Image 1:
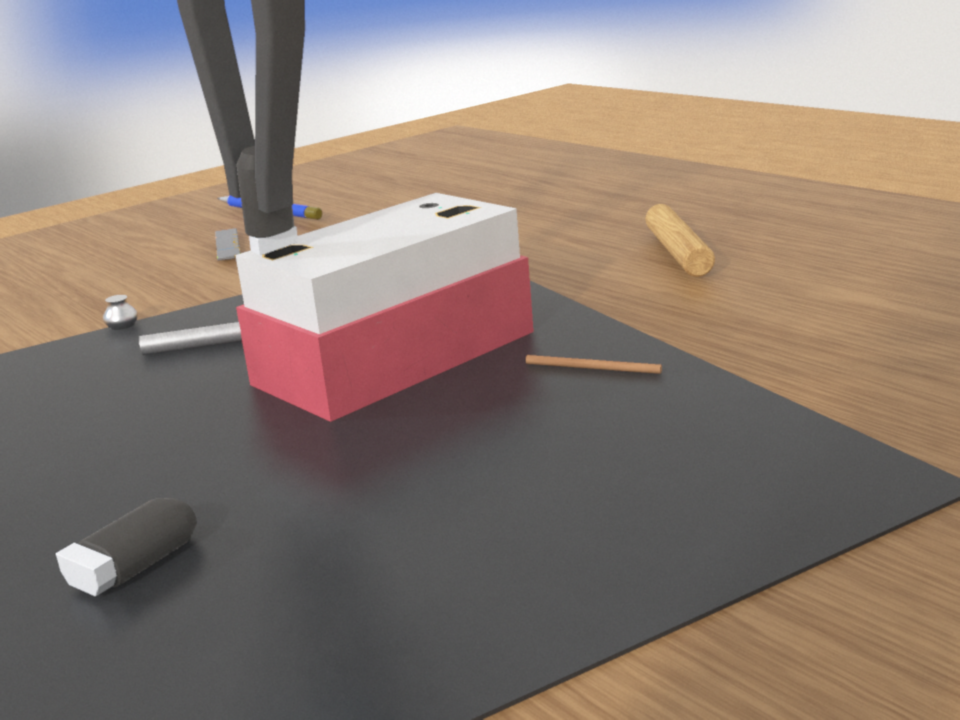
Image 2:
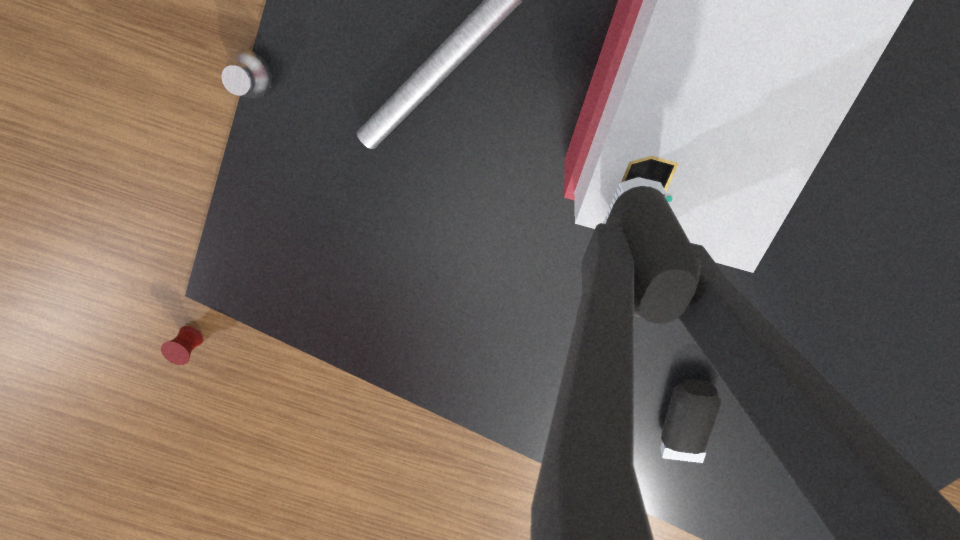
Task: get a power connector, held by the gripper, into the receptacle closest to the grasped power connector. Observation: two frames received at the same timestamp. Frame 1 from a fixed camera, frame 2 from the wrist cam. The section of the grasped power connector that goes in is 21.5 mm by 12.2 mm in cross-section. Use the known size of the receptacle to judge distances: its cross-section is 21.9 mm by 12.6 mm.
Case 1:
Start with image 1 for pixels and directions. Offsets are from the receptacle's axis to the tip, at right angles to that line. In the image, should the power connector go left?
No
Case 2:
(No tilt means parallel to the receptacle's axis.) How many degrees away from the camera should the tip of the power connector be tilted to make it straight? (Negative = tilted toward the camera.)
-8°
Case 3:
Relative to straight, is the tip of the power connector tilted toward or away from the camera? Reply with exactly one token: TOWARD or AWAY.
AWAY
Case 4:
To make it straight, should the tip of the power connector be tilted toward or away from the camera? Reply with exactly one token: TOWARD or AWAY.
TOWARD
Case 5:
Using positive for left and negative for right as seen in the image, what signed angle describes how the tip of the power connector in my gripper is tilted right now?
3°
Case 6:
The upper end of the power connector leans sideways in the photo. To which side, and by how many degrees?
Right, 3°
